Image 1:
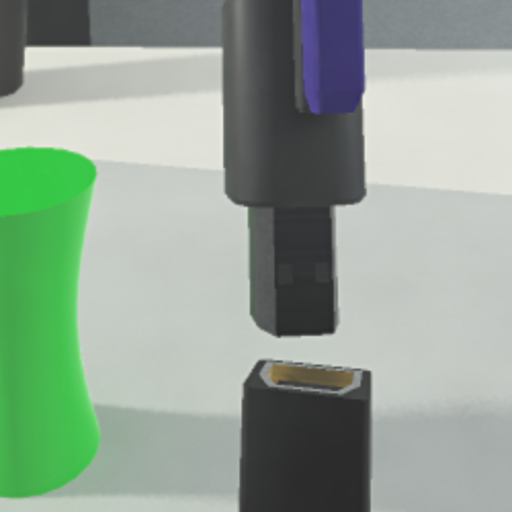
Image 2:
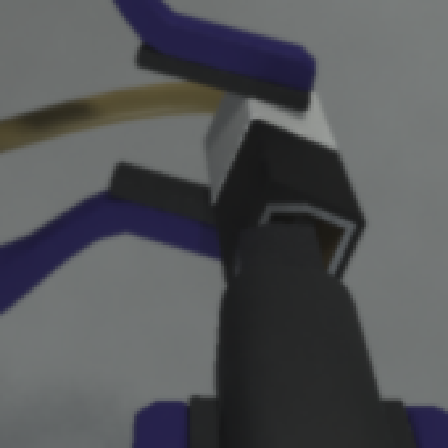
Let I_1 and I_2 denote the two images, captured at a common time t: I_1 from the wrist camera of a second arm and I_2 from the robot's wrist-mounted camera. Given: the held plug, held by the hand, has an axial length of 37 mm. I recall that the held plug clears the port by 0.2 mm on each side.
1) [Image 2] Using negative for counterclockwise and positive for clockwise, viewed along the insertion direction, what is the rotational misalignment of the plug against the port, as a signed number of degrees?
-19°
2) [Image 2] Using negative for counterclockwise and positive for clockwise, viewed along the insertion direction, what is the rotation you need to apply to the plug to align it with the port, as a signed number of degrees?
+19°
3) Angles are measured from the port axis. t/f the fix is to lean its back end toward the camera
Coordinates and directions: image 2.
false
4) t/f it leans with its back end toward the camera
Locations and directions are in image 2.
true
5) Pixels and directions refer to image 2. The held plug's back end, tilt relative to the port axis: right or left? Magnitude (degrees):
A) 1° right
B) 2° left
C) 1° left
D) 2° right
B
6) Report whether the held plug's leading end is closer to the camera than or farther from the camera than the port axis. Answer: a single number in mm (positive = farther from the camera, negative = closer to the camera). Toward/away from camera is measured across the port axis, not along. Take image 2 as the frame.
-3
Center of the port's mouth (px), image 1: [309, 377]
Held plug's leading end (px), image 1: [296, 325]
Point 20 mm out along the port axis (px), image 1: [313, 172]
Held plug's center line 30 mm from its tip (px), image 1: [288, 18]
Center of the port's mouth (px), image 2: [295, 251]
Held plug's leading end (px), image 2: [273, 262]
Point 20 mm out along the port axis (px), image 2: [334, 399]
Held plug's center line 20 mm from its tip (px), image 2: [294, 406]
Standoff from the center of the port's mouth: 6 mm
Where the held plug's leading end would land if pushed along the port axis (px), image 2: [265, 228]
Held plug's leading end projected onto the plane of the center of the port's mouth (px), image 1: [295, 386]
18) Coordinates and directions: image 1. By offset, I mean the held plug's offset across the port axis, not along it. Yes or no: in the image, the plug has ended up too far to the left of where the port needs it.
Yes
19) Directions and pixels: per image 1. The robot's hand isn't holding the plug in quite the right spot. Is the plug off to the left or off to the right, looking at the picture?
It's off to the left.
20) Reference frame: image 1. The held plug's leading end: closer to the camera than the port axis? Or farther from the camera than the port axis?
Closer
